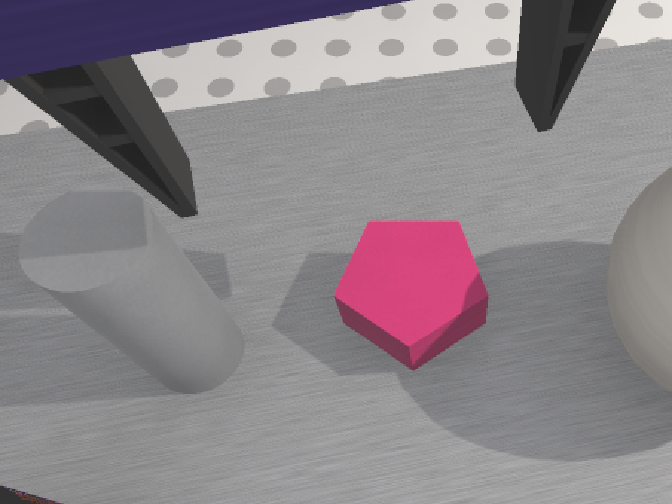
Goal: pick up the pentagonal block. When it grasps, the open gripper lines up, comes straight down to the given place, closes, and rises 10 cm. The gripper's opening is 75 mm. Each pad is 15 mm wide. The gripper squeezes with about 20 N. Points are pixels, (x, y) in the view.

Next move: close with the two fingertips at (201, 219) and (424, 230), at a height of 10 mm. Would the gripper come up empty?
Yes
